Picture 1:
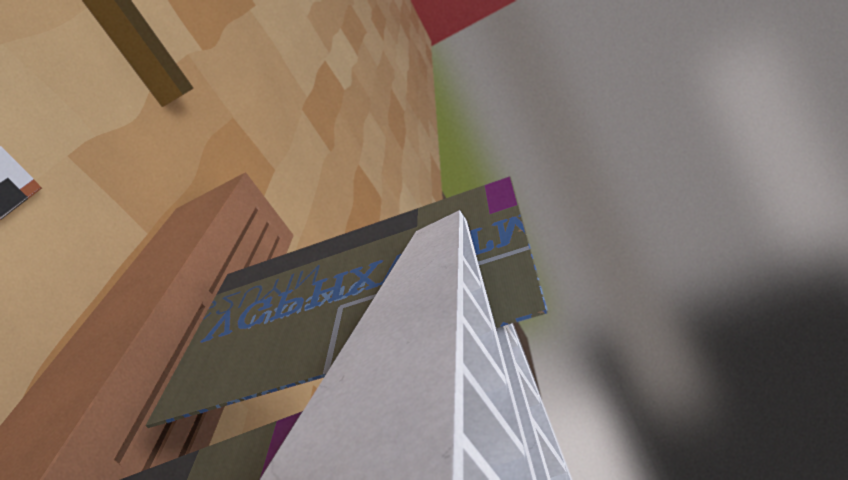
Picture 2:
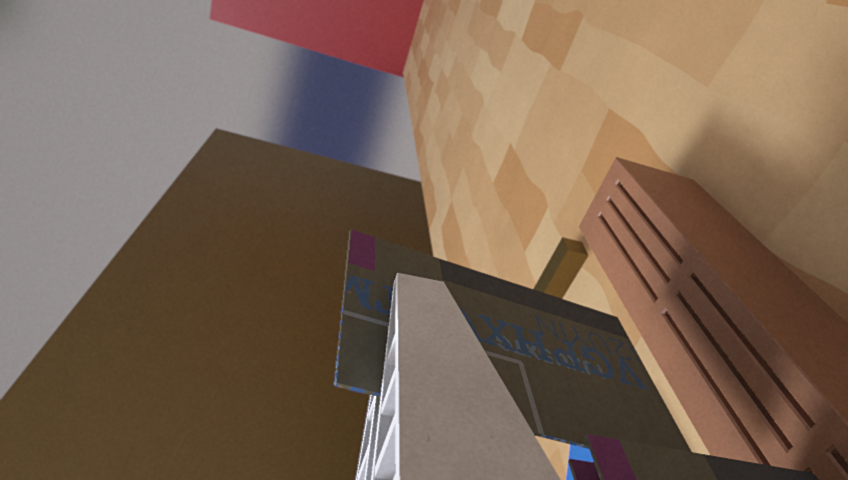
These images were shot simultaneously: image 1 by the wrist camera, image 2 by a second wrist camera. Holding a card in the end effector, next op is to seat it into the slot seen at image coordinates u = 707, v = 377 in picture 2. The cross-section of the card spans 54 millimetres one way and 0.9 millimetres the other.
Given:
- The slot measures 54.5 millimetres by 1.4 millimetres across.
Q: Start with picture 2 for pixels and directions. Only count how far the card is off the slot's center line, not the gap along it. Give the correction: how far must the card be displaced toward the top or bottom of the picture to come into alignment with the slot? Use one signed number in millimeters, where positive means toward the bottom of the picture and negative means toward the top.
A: -4.6 mm
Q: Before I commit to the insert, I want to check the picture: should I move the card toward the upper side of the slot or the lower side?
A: Move it toward the upper side in the picture.
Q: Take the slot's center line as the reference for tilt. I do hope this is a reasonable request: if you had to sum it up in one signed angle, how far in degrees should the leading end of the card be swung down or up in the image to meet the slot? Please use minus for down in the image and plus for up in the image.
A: +4°
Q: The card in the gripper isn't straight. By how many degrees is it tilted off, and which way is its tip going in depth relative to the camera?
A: 4°, tip away from the camera
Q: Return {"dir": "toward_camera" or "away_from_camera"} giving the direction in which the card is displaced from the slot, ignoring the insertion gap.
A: {"dir": "away_from_camera"}
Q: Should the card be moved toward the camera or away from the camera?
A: toward the camera
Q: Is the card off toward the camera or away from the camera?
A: away from the camera
